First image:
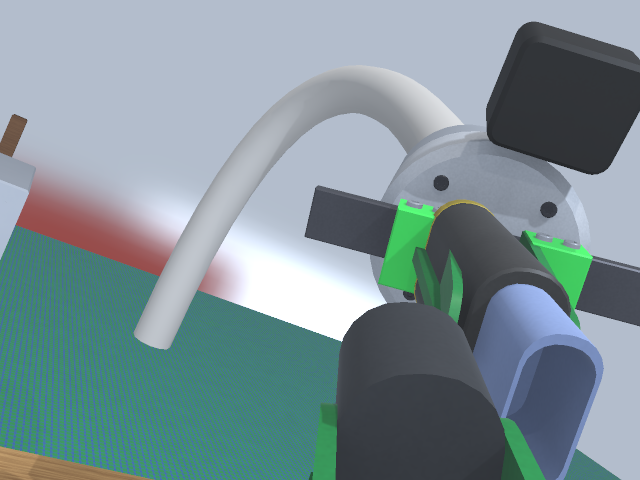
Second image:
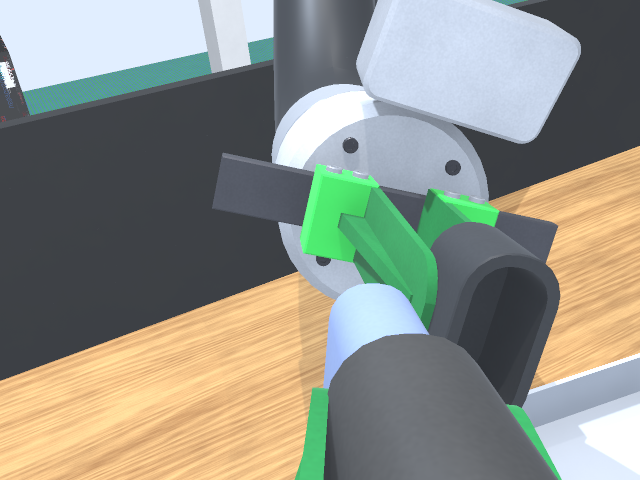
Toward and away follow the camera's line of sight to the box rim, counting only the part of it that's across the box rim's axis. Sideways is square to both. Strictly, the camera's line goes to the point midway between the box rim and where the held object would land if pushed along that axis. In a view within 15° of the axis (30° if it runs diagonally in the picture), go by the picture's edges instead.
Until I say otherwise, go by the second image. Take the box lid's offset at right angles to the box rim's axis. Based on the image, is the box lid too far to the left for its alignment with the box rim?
No

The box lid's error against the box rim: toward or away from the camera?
Away
